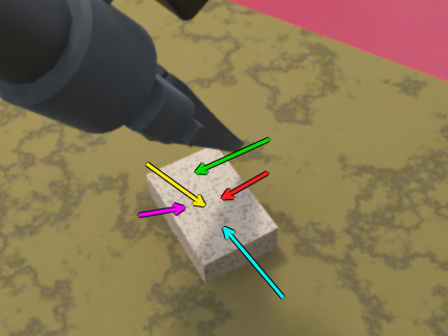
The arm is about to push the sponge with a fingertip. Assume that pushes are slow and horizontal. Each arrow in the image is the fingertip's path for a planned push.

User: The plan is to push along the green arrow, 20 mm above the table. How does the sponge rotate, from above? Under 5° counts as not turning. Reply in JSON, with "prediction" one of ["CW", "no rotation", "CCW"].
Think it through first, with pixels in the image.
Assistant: The push goes from (268, 139) to (197, 171).
In the image, it goes mostly left.
The center of mass is at (210, 210). Projected to the push's height, it's at (210, 204).
The push's line passes above the center of mass.
Pushing left, above the center of mass, turns it counterclockwise.
Answer: {"prediction": "CCW"}
